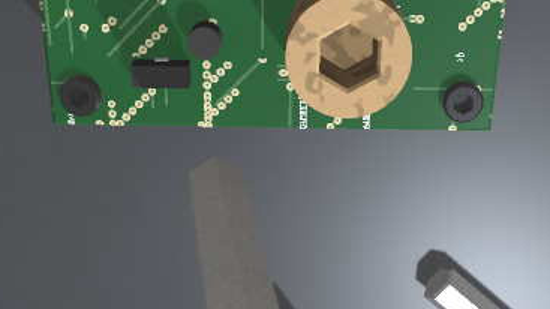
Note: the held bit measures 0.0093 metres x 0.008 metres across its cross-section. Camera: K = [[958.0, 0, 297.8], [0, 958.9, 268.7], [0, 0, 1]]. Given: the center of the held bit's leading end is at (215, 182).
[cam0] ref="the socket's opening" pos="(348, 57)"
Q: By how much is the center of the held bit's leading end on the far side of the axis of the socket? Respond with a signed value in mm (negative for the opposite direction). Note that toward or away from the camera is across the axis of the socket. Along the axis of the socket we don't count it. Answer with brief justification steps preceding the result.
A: Tip at (215, 182), socket at (348, 57)
Gap along the axis ≈ 7.2 mm
Pushed straight in, it lands at (219, 165)
Its miss has a component of 113.7 px away from the camera
Scale that way ≈ 6.15 px/mm
Offset = 113.7 / 6.15 = 18.5 mm
Answer: 18.5
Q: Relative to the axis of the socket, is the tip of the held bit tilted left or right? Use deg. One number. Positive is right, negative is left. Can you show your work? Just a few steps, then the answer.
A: Tip at (215, 182)
30 mm back along its center line: (233, 273)
If it were straight, that would be at (197, 275)
The difference has a component of 35.8 px right
At about 7.93 px/mm, that's 35.8 / 7.93 = 4.5 mm
Its tail end leans asin(4.5 / 30) = 9° that way, so its tip points left
Answer: -9
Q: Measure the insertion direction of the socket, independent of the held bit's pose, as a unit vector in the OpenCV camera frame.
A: [0.00, -0.47, 0.88]
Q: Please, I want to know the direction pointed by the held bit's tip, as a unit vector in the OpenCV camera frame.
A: [-0.15, -0.46, 0.87]
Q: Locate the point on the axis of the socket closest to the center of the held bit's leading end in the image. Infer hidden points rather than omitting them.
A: (351, 71)
